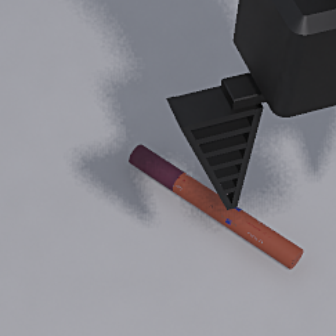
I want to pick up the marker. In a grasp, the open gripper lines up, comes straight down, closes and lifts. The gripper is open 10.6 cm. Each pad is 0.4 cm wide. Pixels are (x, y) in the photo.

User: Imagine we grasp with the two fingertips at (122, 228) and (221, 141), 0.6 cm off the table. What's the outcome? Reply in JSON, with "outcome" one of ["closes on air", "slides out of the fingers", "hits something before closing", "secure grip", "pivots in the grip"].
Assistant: {"outcome": "secure grip"}
